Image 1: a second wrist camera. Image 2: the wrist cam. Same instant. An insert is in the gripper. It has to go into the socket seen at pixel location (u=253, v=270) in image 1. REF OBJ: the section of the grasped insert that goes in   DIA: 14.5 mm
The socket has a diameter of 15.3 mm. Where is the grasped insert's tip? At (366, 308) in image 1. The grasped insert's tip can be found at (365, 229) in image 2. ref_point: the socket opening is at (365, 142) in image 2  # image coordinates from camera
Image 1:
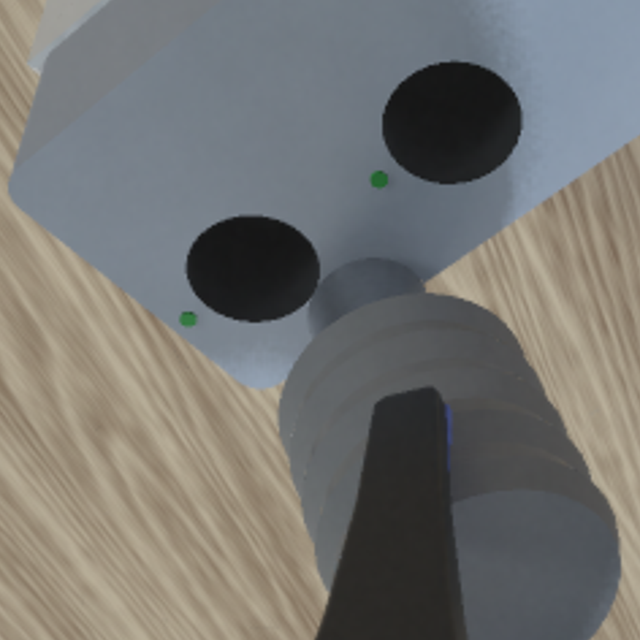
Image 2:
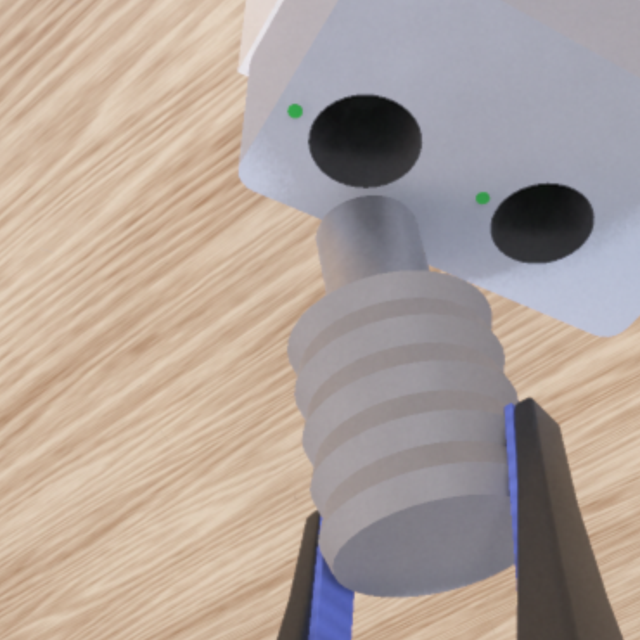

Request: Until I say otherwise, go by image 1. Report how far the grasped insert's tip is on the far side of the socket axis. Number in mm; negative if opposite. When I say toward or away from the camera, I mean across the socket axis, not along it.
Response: 4.4
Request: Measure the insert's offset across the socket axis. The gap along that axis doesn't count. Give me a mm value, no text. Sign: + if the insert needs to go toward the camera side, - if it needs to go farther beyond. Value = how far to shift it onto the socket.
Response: 4.4
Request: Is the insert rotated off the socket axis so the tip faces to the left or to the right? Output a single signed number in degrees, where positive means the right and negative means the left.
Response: -10
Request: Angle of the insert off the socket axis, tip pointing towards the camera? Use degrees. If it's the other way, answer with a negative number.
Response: -6
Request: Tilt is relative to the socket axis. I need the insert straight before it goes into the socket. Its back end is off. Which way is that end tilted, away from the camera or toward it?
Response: Toward the camera.
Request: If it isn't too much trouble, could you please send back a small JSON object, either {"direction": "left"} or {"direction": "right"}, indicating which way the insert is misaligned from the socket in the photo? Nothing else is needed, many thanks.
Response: {"direction": "right"}
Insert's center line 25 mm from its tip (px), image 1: (418, 434)
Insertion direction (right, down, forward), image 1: [-0.10, -0.63, 0.77]
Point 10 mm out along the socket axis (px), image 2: (366, 189)
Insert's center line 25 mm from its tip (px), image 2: (399, 372)
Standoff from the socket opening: 1.6 mm
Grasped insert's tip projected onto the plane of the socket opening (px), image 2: (365, 222)
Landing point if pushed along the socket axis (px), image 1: (366, 300)
